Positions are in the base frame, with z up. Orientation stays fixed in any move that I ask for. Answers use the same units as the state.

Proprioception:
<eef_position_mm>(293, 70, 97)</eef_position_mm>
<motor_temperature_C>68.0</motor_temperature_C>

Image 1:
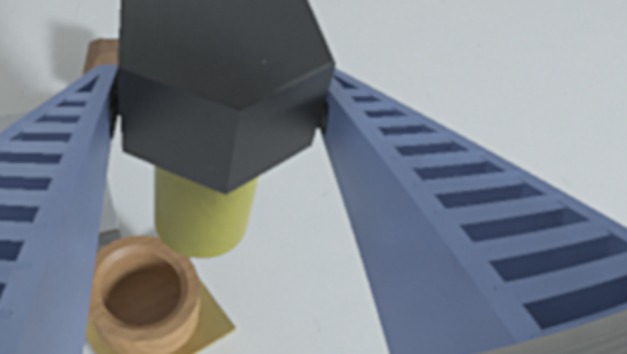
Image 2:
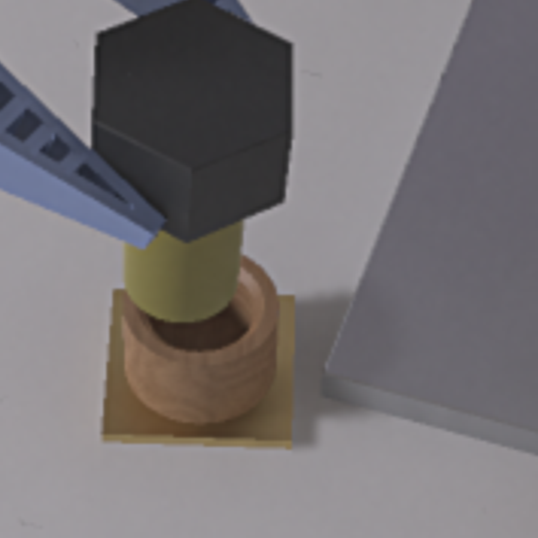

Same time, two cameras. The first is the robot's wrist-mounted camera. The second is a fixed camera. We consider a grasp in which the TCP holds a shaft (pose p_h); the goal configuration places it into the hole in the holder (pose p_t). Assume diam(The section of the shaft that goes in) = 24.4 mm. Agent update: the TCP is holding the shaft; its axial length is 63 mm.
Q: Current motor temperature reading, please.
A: 68.0 C
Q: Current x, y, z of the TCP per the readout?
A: (293, 70, 97)
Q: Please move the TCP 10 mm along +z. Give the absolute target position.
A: (293, 70, 107)
